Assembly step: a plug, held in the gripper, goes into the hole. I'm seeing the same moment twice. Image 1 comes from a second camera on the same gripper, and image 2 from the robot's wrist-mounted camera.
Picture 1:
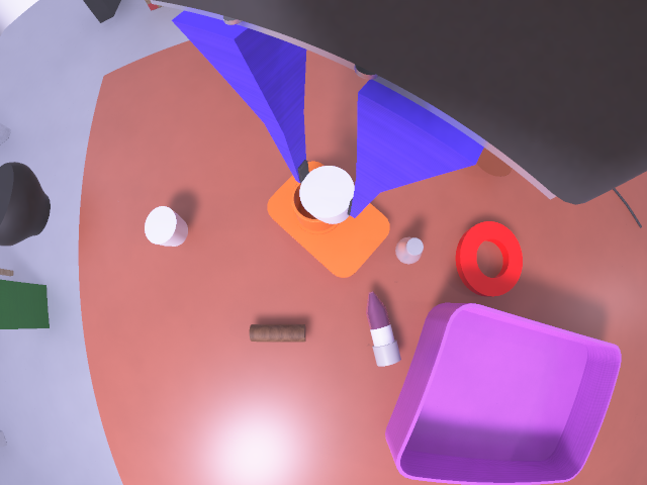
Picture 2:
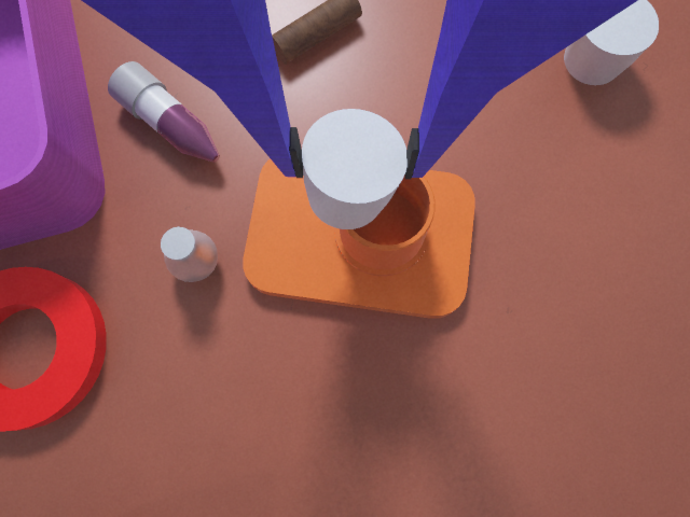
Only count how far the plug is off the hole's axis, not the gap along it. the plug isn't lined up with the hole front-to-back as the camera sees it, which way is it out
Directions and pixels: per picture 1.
forward, toward the camera
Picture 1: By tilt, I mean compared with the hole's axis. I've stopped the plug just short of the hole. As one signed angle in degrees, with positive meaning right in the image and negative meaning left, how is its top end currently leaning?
-8°
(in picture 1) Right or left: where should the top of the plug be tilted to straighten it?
right
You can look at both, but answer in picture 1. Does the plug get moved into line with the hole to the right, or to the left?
left
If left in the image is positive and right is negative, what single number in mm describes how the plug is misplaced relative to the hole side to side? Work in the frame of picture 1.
-11 mm
